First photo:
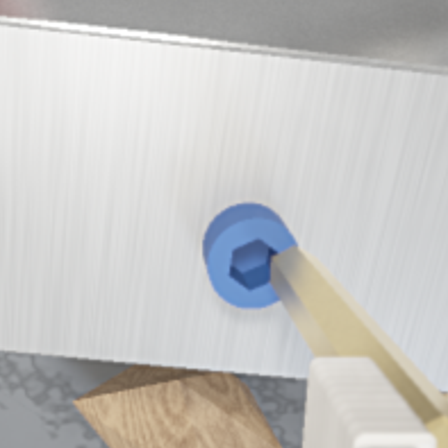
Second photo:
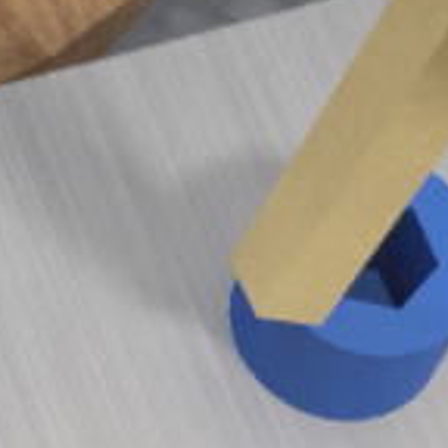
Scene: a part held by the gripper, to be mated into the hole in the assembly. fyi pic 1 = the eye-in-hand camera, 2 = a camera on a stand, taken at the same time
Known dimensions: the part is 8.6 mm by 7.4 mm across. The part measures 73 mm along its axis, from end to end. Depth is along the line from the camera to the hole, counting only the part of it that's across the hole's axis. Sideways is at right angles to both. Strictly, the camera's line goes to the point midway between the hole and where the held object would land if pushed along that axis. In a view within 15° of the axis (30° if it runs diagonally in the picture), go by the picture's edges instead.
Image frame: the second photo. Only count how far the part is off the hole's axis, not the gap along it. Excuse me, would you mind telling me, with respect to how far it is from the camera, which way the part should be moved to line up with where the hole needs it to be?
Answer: Farther from the camera
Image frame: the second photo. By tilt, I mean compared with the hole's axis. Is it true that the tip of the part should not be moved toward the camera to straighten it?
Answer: No
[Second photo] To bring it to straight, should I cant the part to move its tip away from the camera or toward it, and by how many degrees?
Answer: Tip toward the camera, 2.2°
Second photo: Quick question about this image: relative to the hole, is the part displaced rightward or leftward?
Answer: It's displaced leftward.
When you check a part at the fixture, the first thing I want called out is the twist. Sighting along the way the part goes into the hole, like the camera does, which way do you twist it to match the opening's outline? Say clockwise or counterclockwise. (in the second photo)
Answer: clockwise
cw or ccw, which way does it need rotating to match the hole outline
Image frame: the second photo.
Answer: cw
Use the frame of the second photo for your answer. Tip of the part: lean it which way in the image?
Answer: Right
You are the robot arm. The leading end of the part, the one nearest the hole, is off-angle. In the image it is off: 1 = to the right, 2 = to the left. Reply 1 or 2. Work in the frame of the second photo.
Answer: 2
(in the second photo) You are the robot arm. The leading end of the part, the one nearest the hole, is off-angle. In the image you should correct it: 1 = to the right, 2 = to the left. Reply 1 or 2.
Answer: 1
